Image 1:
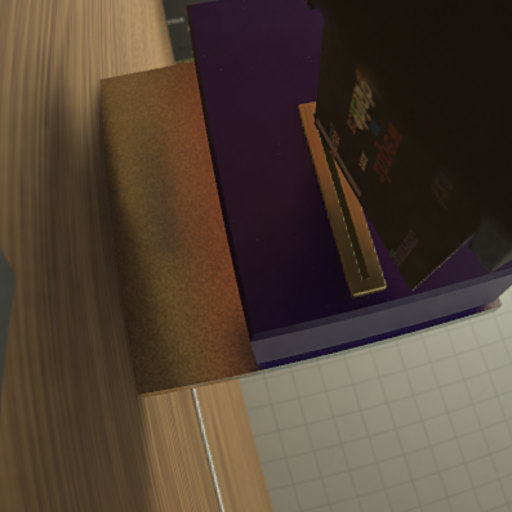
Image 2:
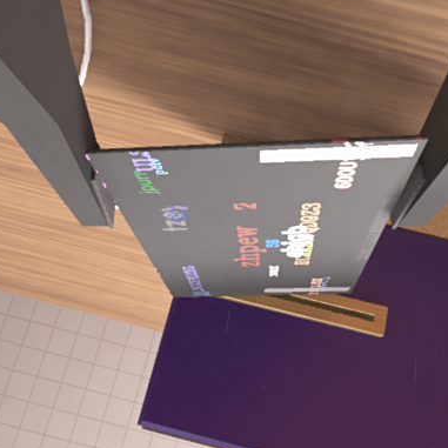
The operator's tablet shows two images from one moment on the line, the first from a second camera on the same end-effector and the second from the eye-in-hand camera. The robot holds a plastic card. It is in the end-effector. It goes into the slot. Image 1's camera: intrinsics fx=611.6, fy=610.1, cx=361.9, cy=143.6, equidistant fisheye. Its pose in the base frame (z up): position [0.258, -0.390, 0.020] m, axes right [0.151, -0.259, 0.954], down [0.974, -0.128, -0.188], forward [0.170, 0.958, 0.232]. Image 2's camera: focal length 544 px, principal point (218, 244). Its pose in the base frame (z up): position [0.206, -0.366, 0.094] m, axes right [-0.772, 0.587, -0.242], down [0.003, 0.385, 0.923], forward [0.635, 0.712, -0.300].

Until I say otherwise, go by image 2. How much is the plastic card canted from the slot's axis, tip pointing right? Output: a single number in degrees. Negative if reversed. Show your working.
Tip at (260, 294)
50 mm back along its center line: (256, 231)
If it were straight, that would be at (280, 243)
The difference has a component of 22.9 px left
At about 4.58 px/mm, that's 22.9 / 4.58 = 5.0 mm
Its tail end leans asin(5.0 / 50) = 6° that way, so its tip points right
Final answer: 6

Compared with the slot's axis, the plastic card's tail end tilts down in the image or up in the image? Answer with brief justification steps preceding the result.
Tip at (260, 294)
50 mm back along its center line: (256, 231)
If it were straight, that would be at (280, 243)
The difference has a component of 12.8 px up in the image
At about 4.35 px/mm, that's 12.8 / 4.35 = 2.9 mm
Its tail end leans asin(2.9 / 50) = 3° that way, so its tip points down in the image
Final answer: up

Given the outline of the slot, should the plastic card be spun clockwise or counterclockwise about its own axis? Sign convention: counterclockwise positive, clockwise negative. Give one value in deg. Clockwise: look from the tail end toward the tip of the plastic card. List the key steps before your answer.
Across its tip, its midline runs from (177, 295) to (345, 292)
Matched to the slot, that would run from (180, 276) to (344, 312)
So it's rolled about 14° counterclockwise
Final answer: -14

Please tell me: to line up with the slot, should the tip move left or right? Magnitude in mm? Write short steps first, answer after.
Tip at (260, 294), slot at (289, 297)
Gap along the axis ≈ 8.5 mm
Pushed straight in, it lands at (258, 299)
Its miss has a component of 31.1 px left
Scale that way ≈ 3.12 px/mm
Offset = 31.1 / 3.12 = 10.0 mm
Final answer: right, 10.0 mm

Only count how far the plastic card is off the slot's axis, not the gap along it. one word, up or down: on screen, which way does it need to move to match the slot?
up
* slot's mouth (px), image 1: (339, 189)
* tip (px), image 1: (362, 204)
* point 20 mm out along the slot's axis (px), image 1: (345, 156)
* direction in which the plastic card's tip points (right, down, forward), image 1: [-0.11, 0.40, 0.91]
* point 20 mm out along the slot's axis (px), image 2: (298, 282)
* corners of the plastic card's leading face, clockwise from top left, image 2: (177, 294), (345, 290), (346, 293), (177, 297)
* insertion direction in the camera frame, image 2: [-0.01, 0.31, 0.95]
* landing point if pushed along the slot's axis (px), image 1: (358, 216)
